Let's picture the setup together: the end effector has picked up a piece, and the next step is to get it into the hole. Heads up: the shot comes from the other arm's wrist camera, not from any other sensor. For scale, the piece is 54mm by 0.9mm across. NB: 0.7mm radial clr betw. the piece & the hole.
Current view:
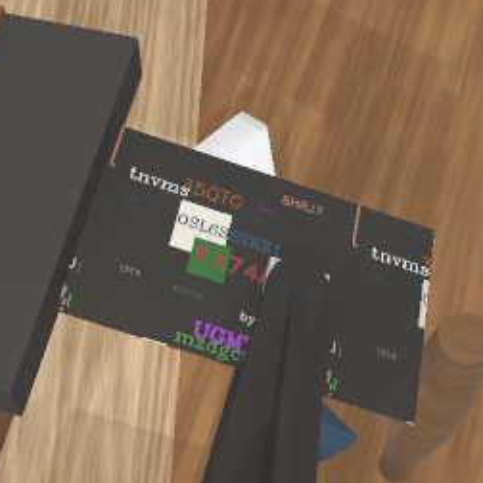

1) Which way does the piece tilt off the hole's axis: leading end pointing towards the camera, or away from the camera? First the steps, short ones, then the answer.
If it were straight, the piece would be seen about 76° from end-on
It's seen about 89° from end-on
Its back end leans 89 - 76 = 13° away from the camera, so its leading end points towards the camera
Answer: towards

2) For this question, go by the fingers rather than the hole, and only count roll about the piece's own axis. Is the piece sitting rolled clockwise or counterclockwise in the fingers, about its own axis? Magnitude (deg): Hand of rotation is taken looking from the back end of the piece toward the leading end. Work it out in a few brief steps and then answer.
Across its leading end, its midline runs from (56, 304) to (116, 129)
Square in the fingers, that would run from (56, 302) to (115, 131)
So it's rolled about 2° counterclockwise
Answer: counterclockwise, 2 degrees

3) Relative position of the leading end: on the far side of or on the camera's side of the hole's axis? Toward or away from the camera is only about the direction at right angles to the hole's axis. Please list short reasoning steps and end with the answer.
Leading end at (88, 211), hole at (95, 180)
Gap along the axis ≈ 1.0 mm
Pushed straight in, it lands at (84, 210)
Its miss has a component of 4.8 px towards the camera
Scale that way ≈ 1.0 px/mm
Offset = 4.8 / 1.0 = 4.8 mm
Answer: camera's side

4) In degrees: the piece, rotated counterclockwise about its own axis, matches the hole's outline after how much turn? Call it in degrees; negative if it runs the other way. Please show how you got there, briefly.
Across its leading end, its midline runs from (56, 304) to (116, 129)
Matched to the hole, that would run from (55, 307) to (117, 124)
So it's rolled about 5° clockwise
Answer: +5
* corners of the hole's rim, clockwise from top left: (126, 89), (127, 94), (60, 282), (59, 278)
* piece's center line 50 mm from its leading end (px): (286, 276)
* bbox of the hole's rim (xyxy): [59, 89, 127, 282]
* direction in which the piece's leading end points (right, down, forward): [-0.95, -0.31, -0.07]
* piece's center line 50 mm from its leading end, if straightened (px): (295, 256)
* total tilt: 14 degrees
